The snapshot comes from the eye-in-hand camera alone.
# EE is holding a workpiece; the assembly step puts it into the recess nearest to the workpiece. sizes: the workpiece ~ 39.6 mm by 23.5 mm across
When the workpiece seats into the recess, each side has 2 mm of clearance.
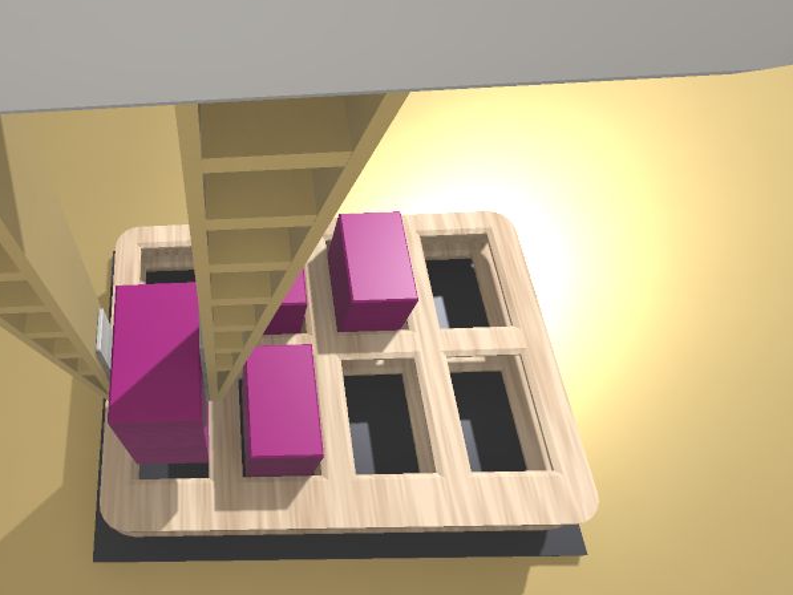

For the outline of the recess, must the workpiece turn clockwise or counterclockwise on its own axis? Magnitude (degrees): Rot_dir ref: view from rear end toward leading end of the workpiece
0.0 degrees
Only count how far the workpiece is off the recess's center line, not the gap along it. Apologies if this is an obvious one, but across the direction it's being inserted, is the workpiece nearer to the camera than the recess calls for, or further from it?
nearer
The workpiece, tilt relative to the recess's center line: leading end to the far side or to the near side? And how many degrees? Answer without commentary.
0.0 degrees
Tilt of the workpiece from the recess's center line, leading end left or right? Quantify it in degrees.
Right, 0.1 degrees
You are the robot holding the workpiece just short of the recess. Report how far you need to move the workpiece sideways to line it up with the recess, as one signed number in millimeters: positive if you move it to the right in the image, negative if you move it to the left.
-2.4 mm
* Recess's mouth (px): (170, 418)
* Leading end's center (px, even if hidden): (173, 405)
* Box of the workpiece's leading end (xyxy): [139, 353, 207, 462]
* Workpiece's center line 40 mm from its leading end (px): (159, 357)
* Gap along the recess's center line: 16.4 mm
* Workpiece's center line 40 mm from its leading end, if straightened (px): (159, 357)
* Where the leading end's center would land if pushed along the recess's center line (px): (178, 420)
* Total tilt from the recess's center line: 0.1 degrees
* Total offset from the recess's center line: 2.8 mm
